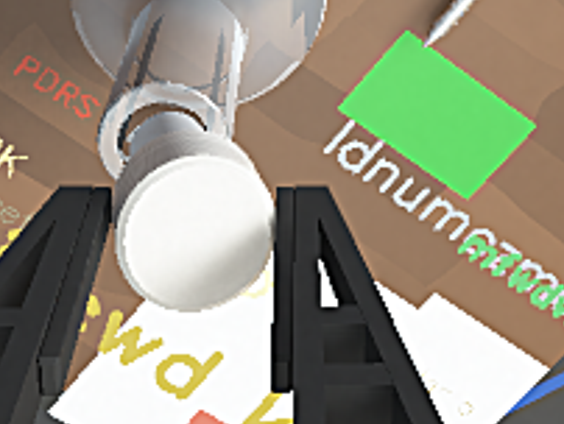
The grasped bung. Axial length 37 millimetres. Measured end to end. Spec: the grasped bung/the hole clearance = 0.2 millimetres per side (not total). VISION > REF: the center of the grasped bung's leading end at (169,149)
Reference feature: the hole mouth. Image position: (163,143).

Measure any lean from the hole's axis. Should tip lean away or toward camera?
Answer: toward
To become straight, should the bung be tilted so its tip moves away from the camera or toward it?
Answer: It should be tilted so its tip moves toward the camera.
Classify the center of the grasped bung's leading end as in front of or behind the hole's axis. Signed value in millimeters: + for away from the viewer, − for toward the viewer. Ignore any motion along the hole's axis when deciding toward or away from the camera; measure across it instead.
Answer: -0.3
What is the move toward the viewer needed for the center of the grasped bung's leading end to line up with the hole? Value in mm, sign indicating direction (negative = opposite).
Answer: -0.3
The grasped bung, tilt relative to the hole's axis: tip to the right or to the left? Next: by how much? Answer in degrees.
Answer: Left, 9 deg
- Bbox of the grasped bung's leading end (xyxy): [129, 111, 207, 187]
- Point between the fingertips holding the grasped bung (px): (194,200)
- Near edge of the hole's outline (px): (172,103)
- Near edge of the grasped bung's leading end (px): (175,111)
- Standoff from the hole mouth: 2.0 mm
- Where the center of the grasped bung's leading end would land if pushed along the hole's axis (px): (170,143)
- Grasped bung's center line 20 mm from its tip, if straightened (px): (152,226)
